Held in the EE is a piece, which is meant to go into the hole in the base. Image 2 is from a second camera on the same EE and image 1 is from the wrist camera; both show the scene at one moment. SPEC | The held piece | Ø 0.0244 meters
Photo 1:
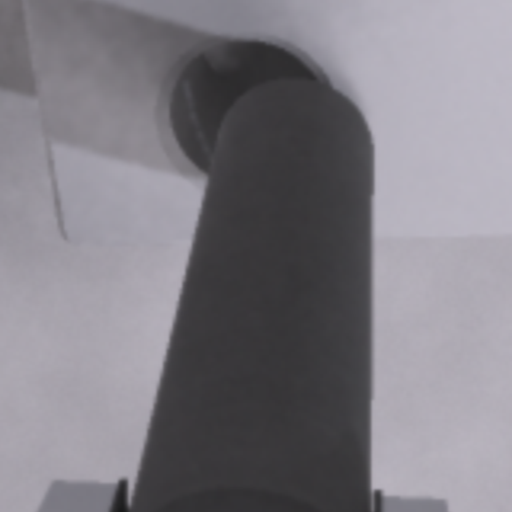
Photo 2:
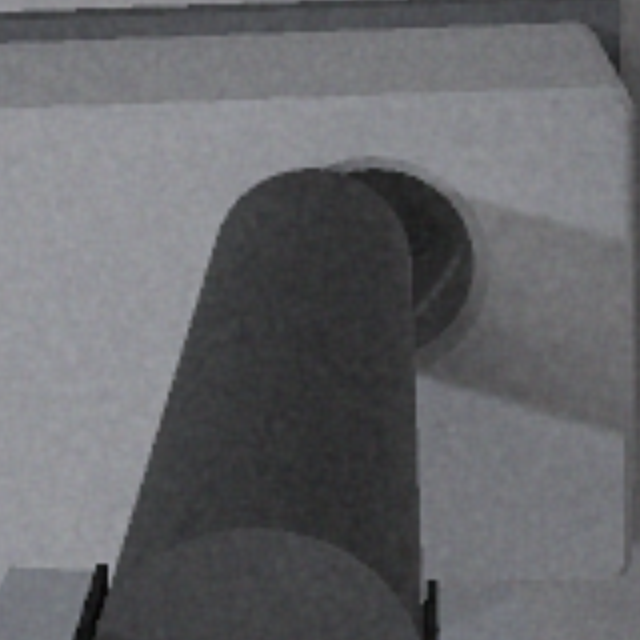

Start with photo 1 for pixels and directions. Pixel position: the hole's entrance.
(248, 121)

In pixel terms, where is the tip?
(295, 152)

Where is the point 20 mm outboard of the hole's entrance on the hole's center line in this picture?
(238, 174)

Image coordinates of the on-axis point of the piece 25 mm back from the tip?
(286, 224)

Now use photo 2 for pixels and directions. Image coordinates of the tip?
(312, 265)

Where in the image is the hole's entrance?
(375, 269)

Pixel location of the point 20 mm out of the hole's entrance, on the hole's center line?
(373, 320)

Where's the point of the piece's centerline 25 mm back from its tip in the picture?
(303, 331)

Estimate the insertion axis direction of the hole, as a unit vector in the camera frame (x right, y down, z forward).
[-0.02, -0.36, 0.93]

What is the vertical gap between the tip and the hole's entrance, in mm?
6

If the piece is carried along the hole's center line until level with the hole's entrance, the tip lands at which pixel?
(314, 250)

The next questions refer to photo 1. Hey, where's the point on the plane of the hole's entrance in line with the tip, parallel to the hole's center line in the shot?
(297, 136)

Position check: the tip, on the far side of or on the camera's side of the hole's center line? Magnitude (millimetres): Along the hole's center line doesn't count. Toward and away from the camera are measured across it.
1 mm to the far side

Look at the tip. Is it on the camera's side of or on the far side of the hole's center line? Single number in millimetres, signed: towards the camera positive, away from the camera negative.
-1

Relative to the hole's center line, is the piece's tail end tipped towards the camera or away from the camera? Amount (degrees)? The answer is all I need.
0°

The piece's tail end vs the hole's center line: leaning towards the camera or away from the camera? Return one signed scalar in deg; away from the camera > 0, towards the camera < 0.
0
